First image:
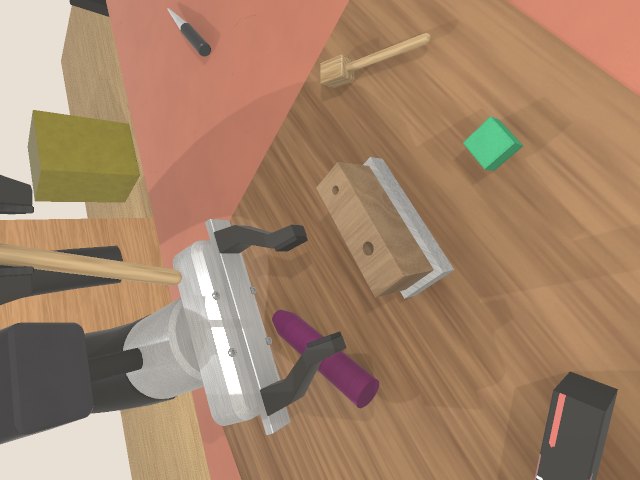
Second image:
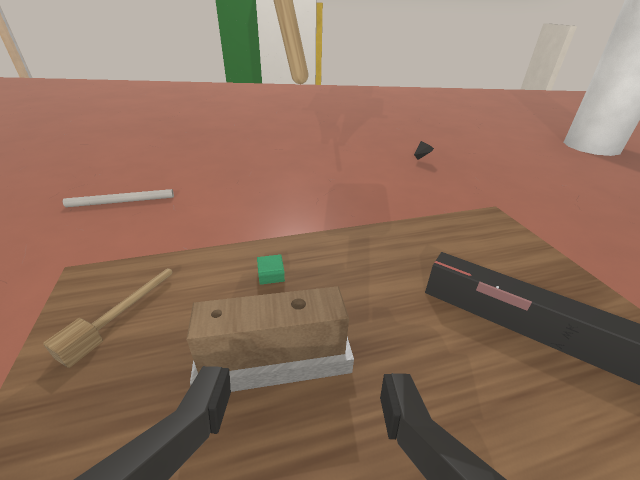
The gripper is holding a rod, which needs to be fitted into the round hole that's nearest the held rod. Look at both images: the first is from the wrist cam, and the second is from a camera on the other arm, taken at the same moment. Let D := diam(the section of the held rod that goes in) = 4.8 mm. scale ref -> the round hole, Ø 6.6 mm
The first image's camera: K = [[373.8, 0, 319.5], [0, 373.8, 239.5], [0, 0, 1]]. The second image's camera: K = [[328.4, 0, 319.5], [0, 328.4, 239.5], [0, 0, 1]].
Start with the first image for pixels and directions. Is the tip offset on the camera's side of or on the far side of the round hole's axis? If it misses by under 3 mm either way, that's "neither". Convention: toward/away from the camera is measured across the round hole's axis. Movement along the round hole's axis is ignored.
neither
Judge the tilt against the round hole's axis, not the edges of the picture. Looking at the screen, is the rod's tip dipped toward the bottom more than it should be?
Yes
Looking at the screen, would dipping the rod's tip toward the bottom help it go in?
No
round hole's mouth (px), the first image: [368, 248]
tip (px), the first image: [181, 278]
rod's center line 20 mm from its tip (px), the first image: [108, 268]
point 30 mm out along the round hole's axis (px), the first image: [321, 253]
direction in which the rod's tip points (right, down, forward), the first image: [0.71, 0.20, 0.67]
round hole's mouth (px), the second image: [298, 303]
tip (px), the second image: [301, 83]
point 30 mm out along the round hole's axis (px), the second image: [297, 250]
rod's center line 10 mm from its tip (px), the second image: [292, 43]
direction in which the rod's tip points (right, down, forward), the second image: [0.22, 0.85, 0.49]
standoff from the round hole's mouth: 89.7 mm
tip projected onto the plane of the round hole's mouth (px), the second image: [304, 304]
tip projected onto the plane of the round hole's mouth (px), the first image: [369, 254]
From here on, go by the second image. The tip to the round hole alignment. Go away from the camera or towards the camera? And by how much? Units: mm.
away, 0.6 mm
